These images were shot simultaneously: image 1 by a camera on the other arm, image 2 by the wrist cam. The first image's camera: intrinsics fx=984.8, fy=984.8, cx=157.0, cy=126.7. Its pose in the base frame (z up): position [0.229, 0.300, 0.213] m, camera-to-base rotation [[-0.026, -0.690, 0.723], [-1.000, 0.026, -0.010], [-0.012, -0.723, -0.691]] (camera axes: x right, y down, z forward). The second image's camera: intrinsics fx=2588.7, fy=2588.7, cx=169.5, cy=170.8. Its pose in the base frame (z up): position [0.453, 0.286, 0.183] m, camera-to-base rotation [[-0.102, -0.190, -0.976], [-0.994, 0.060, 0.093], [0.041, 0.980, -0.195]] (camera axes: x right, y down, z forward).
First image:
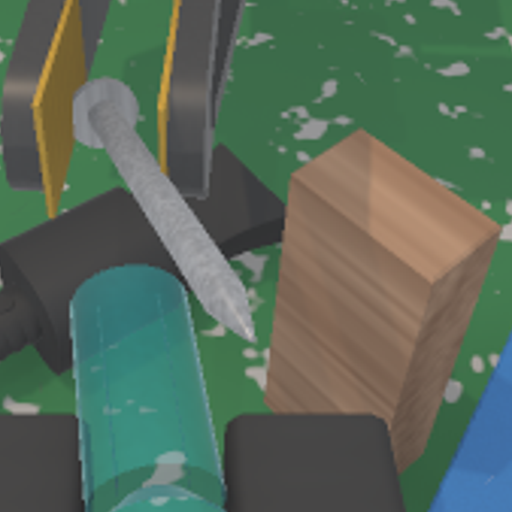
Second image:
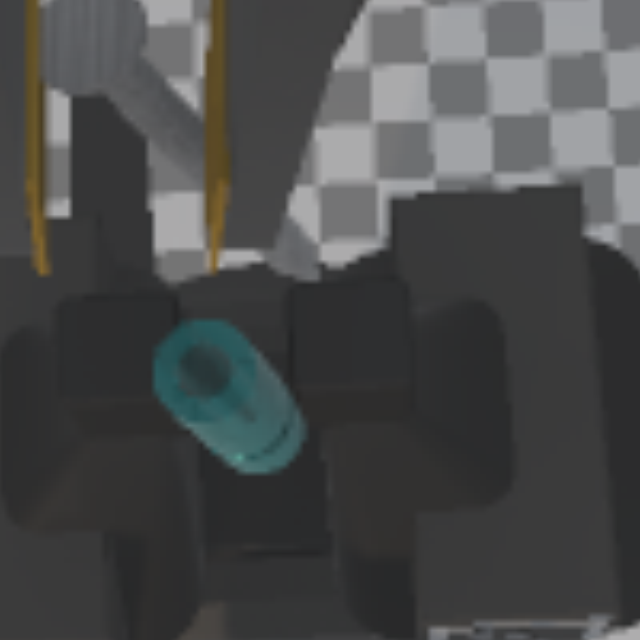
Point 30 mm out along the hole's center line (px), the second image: (109, 273)
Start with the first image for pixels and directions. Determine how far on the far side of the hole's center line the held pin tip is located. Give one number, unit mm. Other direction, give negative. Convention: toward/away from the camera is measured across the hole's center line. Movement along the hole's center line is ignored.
7
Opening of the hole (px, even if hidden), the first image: (128, 306)
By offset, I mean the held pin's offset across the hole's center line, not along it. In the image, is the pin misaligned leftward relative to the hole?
No
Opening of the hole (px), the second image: (204, 371)
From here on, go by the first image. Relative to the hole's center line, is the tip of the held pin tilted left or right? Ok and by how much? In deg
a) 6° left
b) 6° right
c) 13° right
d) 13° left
c
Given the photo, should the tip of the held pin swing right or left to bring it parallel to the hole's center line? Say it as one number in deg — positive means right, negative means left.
-13
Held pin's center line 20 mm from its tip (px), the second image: (207, 163)
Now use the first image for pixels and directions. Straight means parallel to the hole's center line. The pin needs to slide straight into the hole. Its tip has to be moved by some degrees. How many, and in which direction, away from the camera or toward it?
9 degrees, away from the camera.
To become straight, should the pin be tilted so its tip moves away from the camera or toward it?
It should be tilted so its tip moves away from the camera.
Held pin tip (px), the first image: (252, 340)
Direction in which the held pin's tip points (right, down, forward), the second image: [0.41, 0.42, 0.81]
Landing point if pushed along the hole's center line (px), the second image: (318, 282)
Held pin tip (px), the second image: (317, 279)
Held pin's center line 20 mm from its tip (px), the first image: (159, 199)
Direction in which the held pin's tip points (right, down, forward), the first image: [0.32, 0.43, -0.84]
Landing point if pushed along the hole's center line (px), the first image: (254, 349)
